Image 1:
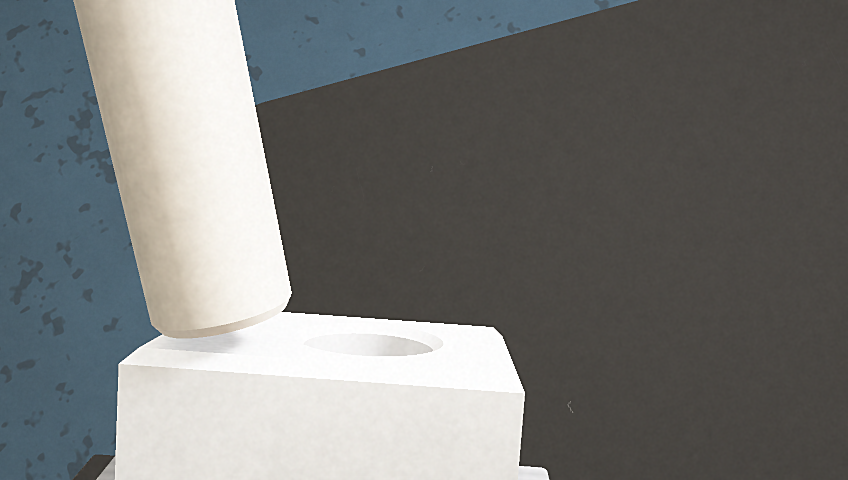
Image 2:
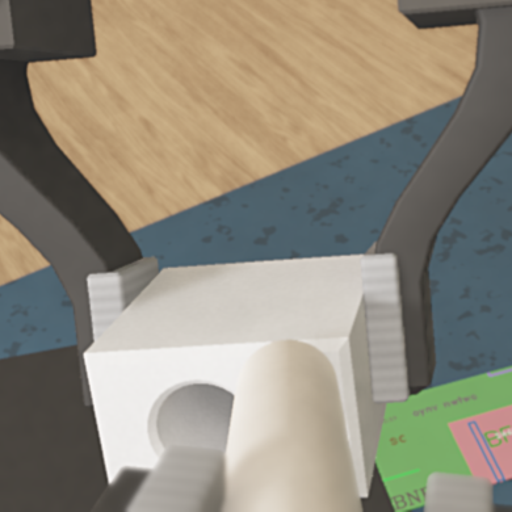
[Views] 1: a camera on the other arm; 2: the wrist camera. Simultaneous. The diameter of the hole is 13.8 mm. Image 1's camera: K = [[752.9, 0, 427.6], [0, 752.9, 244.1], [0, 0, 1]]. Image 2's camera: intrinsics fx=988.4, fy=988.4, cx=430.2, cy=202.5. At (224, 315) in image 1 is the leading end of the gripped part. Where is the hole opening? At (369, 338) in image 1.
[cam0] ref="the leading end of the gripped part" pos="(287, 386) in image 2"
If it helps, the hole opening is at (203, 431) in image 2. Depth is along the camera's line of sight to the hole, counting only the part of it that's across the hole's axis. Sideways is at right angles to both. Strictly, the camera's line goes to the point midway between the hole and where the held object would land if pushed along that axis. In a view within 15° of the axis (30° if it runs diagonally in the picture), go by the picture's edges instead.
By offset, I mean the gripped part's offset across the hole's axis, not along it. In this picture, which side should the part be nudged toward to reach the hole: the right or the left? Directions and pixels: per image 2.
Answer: It should be nudged toward the left.
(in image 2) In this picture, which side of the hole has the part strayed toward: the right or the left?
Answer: It has strayed toward the right.
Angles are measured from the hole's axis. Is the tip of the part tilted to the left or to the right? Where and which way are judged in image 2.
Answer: The tip is tilted to the left.
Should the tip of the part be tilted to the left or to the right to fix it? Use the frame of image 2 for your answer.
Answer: The tip should be tilted to the right.
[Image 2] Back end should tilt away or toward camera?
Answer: away
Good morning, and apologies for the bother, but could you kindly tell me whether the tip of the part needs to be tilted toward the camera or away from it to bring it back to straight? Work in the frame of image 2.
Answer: Toward
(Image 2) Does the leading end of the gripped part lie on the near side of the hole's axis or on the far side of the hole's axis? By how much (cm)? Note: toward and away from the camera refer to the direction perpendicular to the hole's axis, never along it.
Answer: 1.3 cm to the near side
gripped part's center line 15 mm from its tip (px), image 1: (191, 161)
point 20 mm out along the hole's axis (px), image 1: (381, 148)
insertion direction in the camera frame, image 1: [-0.07, 0.99, 0.09]
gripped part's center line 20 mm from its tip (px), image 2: (288, 439)
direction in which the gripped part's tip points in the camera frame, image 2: [-0.15, -0.12, 0.98]
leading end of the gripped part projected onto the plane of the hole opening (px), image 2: (291, 376)
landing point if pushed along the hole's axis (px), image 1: (223, 344)
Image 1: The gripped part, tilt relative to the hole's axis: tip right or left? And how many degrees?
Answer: 13 degrees right
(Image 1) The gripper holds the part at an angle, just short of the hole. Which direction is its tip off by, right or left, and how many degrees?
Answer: Right, 13 degrees
